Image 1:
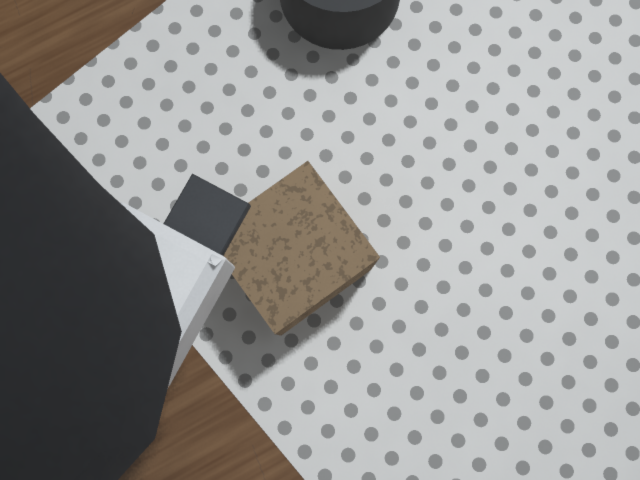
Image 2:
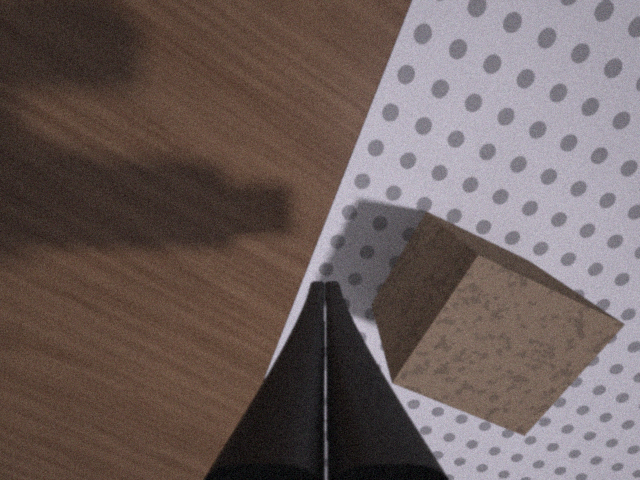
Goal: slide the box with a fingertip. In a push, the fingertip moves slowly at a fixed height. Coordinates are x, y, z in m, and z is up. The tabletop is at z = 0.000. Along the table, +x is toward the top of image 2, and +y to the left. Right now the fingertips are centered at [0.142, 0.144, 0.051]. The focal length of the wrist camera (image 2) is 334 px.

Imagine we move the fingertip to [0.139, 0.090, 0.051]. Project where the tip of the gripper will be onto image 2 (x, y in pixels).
[473, 293]

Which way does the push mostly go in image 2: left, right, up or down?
right

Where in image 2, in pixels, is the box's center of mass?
[470, 312]

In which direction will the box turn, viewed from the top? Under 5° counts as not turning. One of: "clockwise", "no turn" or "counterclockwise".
clockwise
